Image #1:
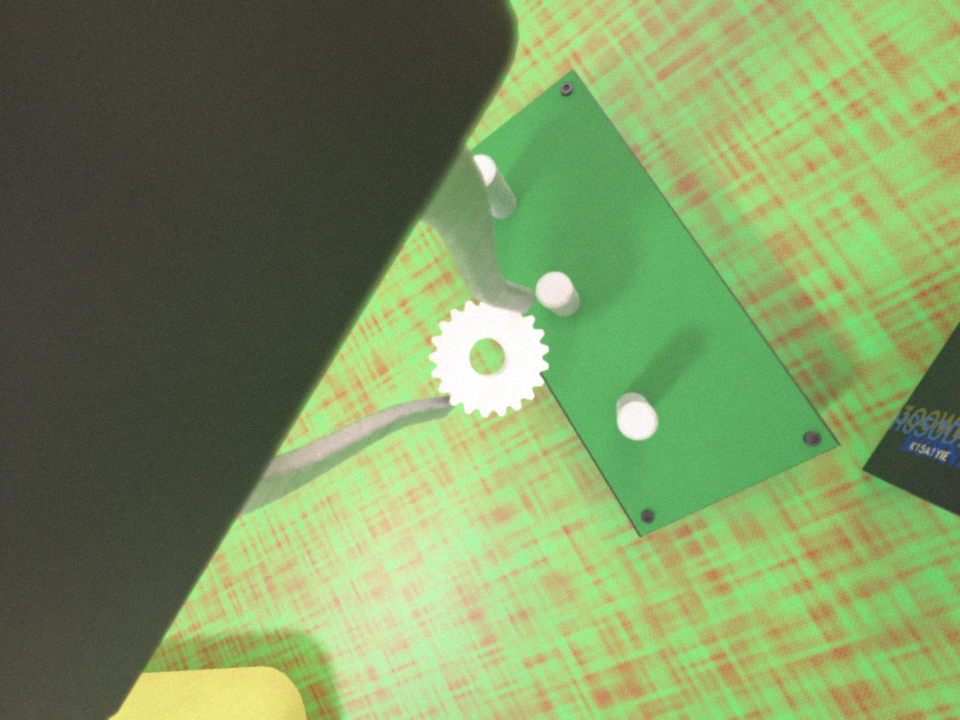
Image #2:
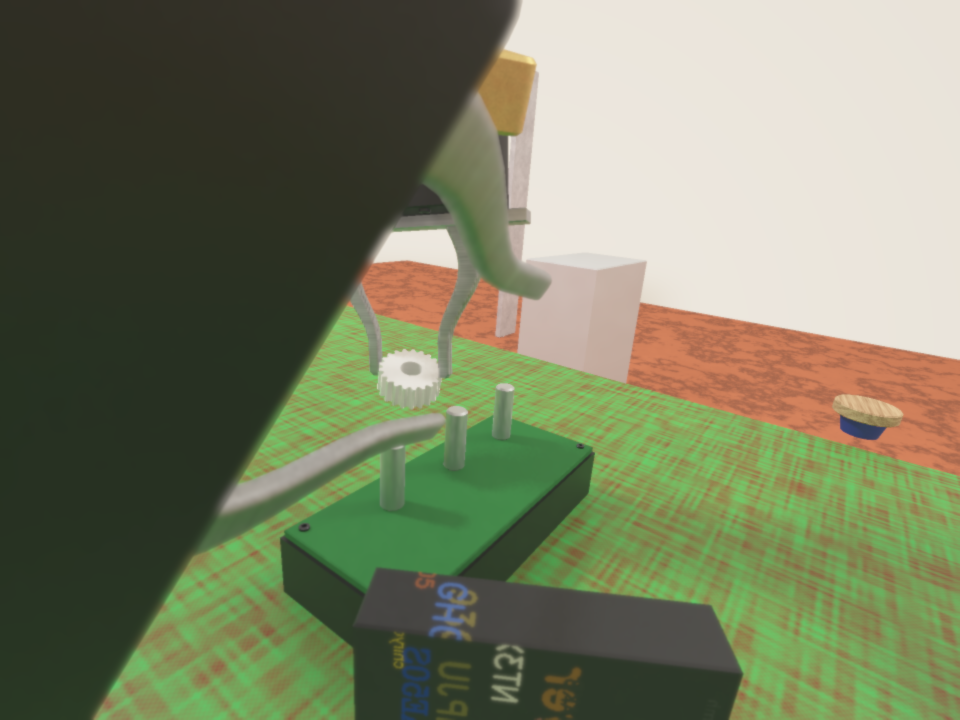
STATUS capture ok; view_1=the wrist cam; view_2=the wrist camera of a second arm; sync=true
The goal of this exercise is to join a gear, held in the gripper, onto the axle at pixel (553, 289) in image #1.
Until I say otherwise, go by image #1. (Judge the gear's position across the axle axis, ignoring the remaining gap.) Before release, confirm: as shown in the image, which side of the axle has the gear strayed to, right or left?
Left

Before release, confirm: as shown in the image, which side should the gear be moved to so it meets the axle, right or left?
Right

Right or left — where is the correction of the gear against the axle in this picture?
Right

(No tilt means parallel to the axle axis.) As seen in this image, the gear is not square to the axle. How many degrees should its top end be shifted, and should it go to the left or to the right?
20.0 degrees, to the left

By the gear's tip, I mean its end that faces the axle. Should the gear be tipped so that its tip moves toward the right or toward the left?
Its tip should move toward the right.

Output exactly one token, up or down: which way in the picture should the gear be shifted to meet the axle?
up

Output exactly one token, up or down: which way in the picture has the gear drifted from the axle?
down

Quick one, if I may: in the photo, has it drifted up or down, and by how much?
Down, 19.5 mm
